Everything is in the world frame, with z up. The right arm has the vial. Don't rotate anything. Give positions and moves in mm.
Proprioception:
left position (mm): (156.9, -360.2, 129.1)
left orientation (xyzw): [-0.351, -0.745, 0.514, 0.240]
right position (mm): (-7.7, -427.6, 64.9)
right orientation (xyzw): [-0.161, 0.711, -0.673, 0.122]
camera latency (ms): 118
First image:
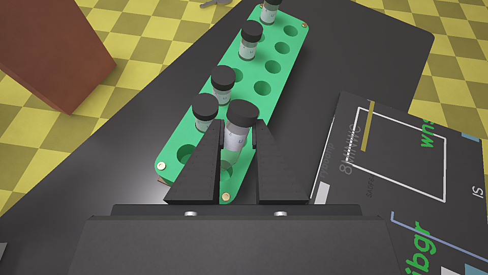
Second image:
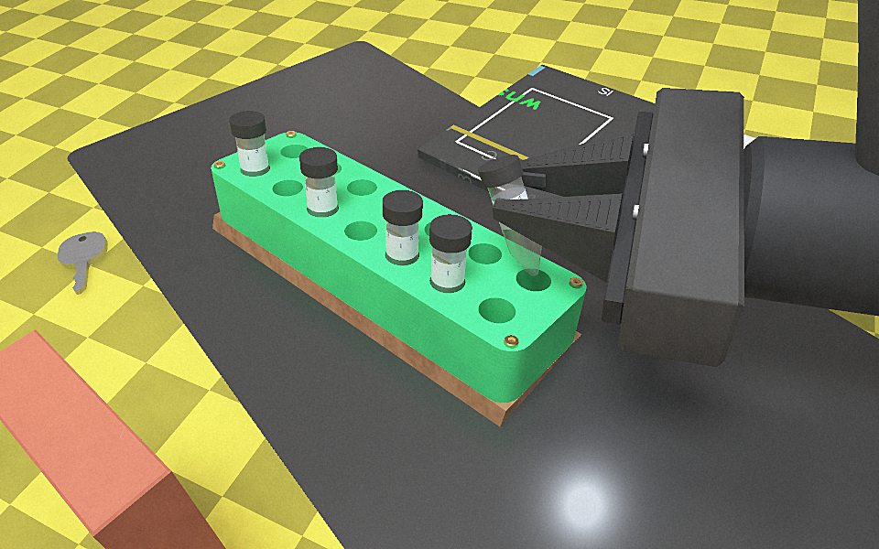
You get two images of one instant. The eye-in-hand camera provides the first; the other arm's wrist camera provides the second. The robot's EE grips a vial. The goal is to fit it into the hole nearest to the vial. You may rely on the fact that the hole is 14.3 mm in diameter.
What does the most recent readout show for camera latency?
118 ms
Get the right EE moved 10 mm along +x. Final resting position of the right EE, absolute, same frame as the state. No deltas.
(2.3, -427.6, 64.9)
